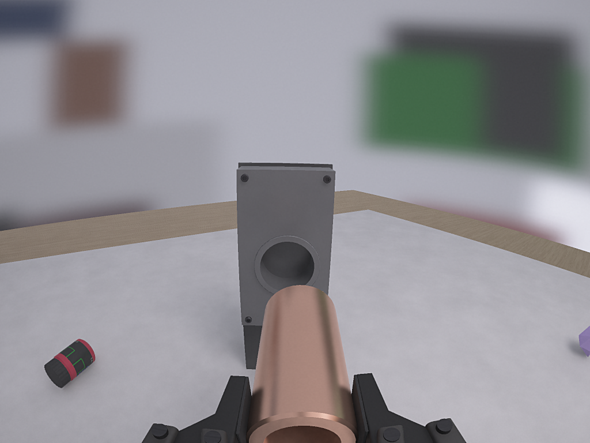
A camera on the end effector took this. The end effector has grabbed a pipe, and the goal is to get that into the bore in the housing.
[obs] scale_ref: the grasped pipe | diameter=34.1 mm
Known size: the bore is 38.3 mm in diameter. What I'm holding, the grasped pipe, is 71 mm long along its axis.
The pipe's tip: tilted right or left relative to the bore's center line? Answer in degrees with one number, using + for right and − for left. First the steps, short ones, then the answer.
Tip at [300, 315]
50 mm back along its center line: [301, 395]
If it were straight, that would be at [308, 390]
The difference has a component of 7.7 px left
At about 2.91 px/mm, that's 7.7 / 2.91 = 2.6 mm
Its tail end leans asin(2.6 / 50) = 3° that way, so its tip points right
Answer: 3
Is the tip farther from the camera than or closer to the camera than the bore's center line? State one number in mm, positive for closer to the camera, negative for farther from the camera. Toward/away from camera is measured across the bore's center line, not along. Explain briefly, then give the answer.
Tip at [300, 315], bore at [287, 267]
Gap along the axis ≈ 75.0 mm
Pushed straight in, it lands at [293, 258]
Its miss has a component of 8.5 px closer to the camera
Scale that way ≈ 1.32 px/mm
Offset = 8.5 / 1.32 = 6.4 mm
Answer: 6.4
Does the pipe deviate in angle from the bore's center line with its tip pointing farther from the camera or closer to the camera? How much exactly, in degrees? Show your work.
If it were straight, the pipe would be seen about 32° from end-on
It's seen about 35° from end-on
Its tail end leans 35 - 32 = 3° farther from the camera, so its tip points closer to the camera
Answer: 3 degrees closer
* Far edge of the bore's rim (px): [289, 291]
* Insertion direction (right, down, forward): [-0.04, -0.27, 0.96]
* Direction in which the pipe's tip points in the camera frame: [0.00, -0.32, 0.95]
